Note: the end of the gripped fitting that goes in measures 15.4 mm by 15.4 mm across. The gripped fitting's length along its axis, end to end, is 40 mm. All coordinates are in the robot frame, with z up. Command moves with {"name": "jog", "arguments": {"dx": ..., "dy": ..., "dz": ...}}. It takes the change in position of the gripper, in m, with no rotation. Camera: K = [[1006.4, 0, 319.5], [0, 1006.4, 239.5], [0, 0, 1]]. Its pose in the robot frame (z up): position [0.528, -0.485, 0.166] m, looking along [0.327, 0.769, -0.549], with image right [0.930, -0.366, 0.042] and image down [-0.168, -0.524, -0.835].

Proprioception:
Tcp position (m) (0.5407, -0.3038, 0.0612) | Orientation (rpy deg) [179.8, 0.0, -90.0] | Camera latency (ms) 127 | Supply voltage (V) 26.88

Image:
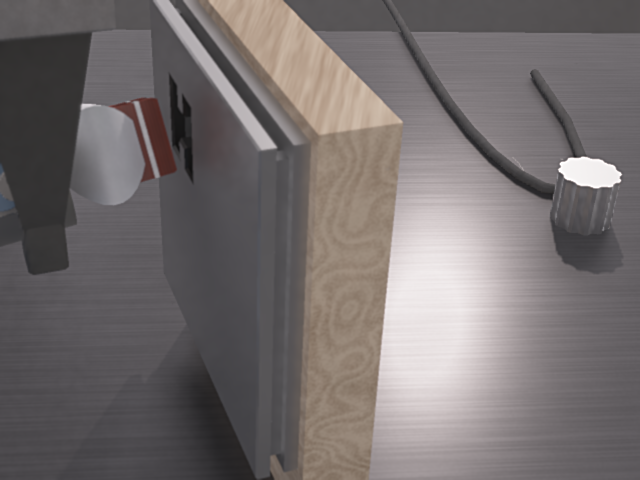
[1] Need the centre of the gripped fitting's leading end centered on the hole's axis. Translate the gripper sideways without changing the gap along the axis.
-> {"name": "jog", "arguments": {"dx": 0.0000, "dy": 0.0000, "dz": 0.0005}}
